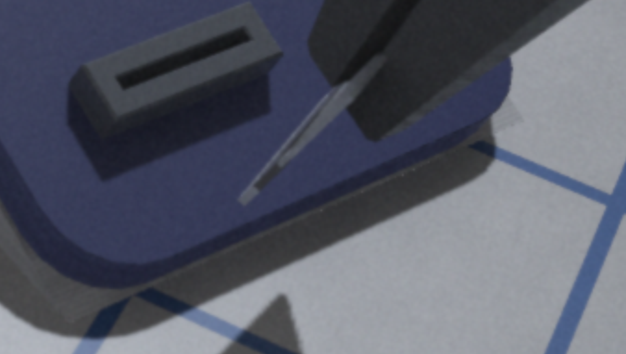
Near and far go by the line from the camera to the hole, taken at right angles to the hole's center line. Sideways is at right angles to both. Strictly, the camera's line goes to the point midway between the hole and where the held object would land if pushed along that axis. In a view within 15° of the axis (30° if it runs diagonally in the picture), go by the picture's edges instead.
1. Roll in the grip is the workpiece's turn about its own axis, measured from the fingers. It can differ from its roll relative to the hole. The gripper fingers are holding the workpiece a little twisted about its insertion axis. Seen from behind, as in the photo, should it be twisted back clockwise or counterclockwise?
Clockwise

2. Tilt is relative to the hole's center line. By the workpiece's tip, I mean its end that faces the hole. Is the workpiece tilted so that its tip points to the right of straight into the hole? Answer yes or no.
no

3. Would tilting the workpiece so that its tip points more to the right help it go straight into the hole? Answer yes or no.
yes

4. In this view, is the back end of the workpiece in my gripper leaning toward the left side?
No

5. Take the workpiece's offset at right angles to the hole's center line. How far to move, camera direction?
5.7 mm away from the camera.

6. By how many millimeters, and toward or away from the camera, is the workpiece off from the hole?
5.7 mm toward the camera.

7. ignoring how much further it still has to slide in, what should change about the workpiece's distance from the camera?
make it farther

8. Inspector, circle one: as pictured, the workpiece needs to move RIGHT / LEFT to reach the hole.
Left

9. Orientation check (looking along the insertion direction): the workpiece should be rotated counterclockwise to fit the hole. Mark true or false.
False
